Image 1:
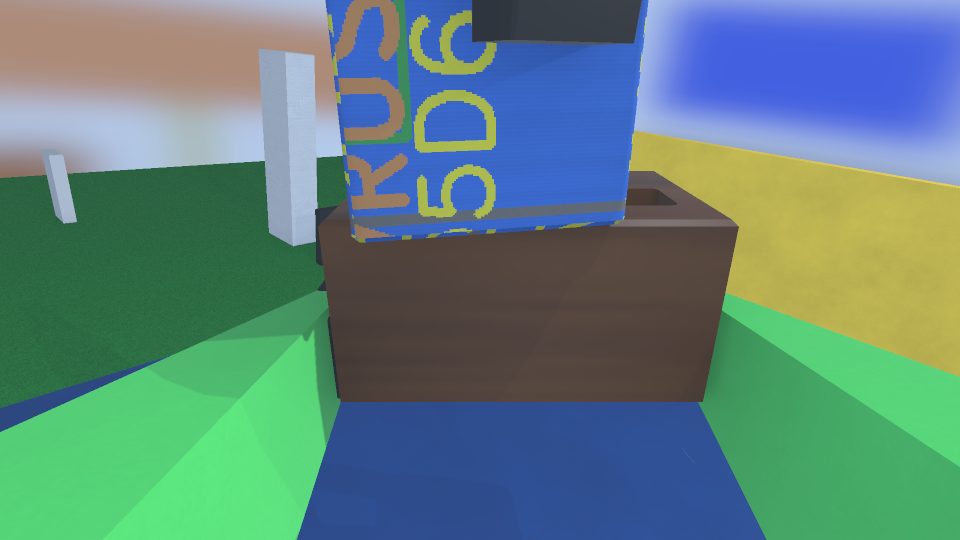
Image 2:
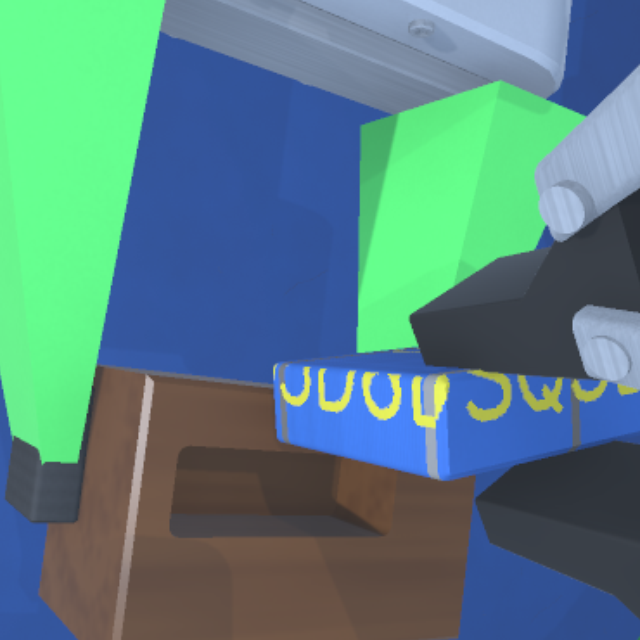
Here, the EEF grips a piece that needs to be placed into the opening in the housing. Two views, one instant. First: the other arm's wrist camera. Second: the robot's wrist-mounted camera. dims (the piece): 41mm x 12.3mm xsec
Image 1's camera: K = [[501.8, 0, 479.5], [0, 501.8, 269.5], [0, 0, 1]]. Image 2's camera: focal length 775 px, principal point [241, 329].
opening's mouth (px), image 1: [557, 196]
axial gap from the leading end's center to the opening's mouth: 0.3 mm
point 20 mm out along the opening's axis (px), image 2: [377, 524]
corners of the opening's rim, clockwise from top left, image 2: [179, 445], [399, 458], [390, 536], [167, 537]
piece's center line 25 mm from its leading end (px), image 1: [487, 48]
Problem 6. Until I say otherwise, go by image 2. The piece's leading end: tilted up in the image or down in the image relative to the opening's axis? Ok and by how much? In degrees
down, 1 degree
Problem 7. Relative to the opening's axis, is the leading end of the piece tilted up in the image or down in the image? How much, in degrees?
down, 1 degree
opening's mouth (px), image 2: [293, 494]
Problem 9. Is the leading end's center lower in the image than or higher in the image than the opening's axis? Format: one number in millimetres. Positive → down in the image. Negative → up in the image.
-19.6
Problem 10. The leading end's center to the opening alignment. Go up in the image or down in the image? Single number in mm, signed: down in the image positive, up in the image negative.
19.6
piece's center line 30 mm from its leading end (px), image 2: [523, 404]
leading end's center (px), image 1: [487, 222]
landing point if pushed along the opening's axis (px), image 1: [487, 224]
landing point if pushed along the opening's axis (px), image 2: [373, 387]
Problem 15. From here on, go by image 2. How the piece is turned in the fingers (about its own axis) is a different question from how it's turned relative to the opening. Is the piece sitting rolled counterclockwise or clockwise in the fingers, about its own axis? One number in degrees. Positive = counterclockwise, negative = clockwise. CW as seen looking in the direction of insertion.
-22
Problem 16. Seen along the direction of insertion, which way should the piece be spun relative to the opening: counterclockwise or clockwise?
It should be spun clockwise.
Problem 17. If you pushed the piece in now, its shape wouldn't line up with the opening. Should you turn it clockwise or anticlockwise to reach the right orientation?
Turn it clockwise.
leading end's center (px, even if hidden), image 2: [374, 387]
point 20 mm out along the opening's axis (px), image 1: [564, 84]
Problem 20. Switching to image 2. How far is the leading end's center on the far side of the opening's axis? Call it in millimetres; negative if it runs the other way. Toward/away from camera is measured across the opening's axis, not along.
11.3
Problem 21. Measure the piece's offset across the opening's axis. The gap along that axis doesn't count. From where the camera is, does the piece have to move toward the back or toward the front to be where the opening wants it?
front
